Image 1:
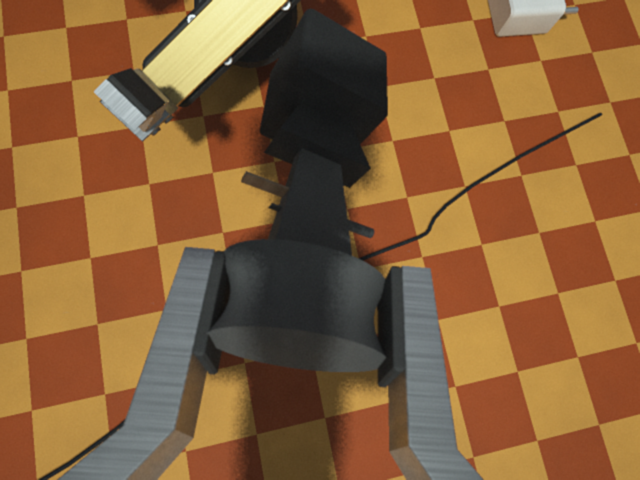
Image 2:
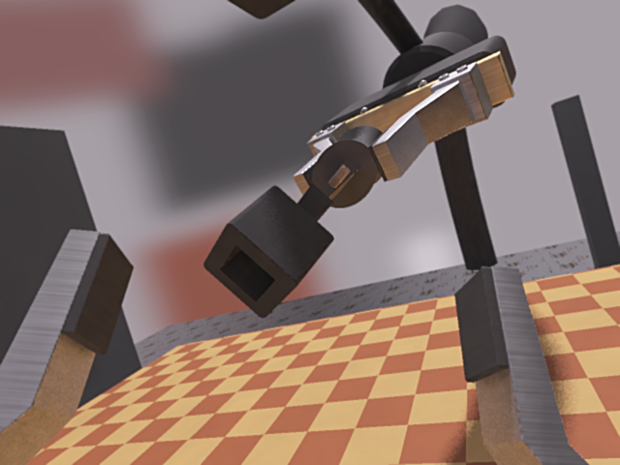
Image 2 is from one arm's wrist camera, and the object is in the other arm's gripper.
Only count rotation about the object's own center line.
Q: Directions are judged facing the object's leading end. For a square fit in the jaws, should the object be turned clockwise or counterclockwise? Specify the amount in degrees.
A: Clockwise, 26°

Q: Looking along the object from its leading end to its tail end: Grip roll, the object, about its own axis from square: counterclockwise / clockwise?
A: Counterclockwise

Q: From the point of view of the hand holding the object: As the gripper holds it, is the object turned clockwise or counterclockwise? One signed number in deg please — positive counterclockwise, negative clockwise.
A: -26
